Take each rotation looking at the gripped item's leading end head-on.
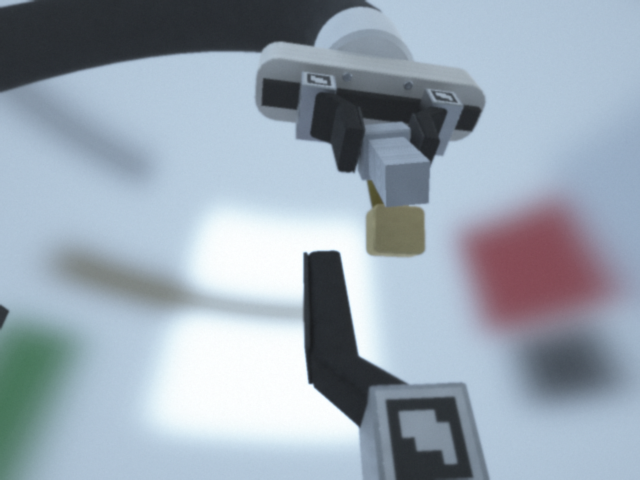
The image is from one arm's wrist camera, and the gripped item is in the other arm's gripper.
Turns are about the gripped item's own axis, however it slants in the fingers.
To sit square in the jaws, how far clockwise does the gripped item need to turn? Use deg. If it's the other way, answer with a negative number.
+12
